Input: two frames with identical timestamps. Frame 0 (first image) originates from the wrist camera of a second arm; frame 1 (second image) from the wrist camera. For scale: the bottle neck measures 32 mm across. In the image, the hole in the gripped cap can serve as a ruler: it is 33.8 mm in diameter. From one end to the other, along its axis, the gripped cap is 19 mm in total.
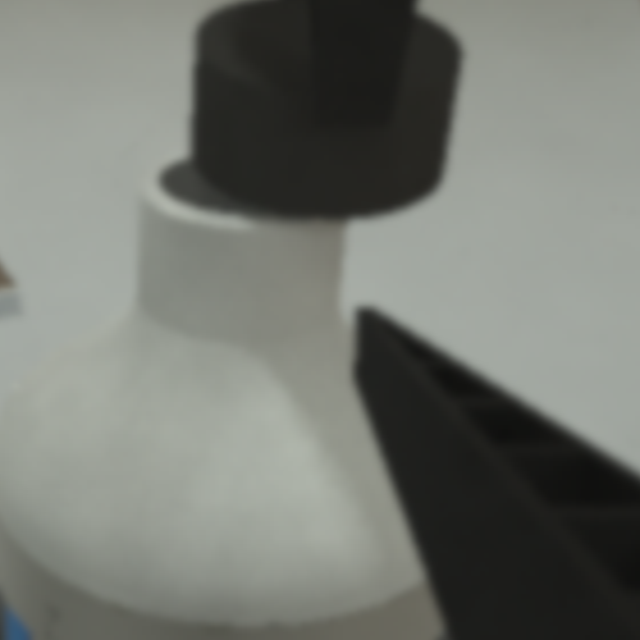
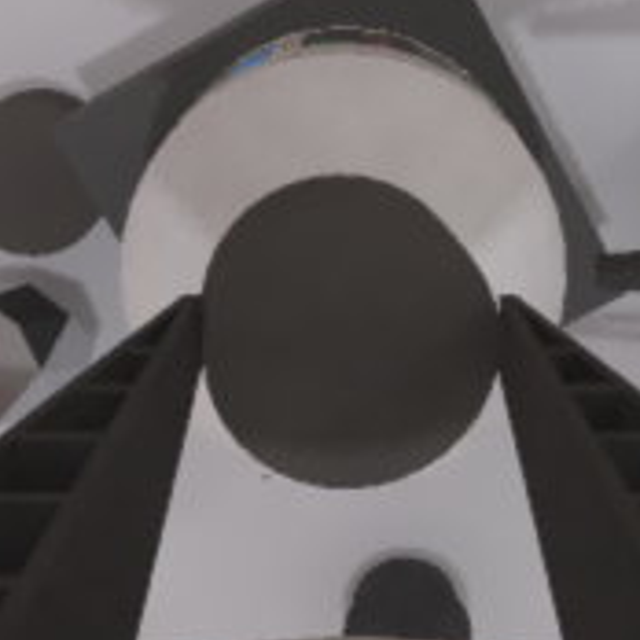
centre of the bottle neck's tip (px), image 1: [243, 182]
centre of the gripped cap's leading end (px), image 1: [315, 157]
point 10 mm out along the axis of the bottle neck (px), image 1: [246, 119]
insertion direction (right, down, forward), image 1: [-0.01, 0.91, 0.42]
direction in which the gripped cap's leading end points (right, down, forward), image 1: [-0.02, 0.85, 0.53]
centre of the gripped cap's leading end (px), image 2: [336, 307]
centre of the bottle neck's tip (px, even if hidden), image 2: [341, 370]
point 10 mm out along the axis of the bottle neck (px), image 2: [341, 394]
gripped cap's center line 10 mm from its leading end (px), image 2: [345, 328]
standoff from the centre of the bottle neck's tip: 3.9 mm
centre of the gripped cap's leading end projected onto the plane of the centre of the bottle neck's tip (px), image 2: [337, 299]
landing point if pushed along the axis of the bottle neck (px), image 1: [314, 181]
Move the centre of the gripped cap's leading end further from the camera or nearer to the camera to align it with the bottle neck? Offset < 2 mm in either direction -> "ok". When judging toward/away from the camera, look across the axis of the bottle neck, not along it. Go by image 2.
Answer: further
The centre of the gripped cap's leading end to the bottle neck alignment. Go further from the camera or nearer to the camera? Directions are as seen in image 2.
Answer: further
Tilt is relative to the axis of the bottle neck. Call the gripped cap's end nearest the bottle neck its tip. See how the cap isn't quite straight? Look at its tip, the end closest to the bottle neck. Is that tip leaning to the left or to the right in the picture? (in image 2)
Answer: Left
